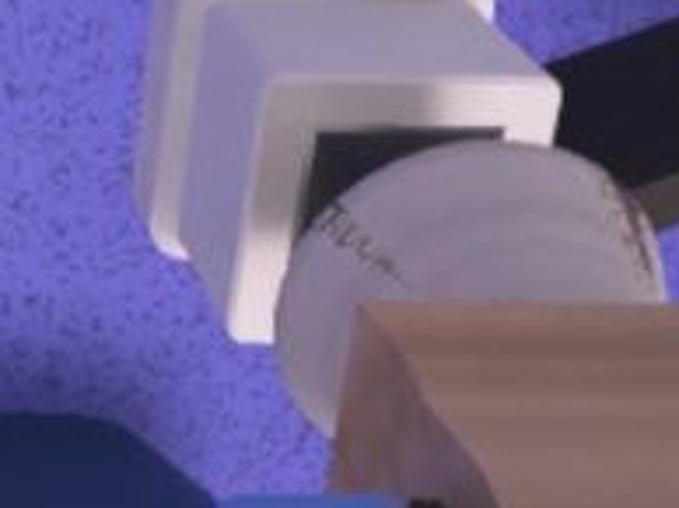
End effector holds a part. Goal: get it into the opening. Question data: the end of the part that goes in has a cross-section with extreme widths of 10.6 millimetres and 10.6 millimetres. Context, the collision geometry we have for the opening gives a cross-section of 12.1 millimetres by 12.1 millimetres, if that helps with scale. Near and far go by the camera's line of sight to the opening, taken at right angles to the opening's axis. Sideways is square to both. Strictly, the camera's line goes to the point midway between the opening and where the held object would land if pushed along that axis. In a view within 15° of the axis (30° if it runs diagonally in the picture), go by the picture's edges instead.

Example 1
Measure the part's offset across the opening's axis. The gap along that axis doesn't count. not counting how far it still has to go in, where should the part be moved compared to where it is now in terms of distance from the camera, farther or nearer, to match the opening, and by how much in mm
farther, 2.4 mm
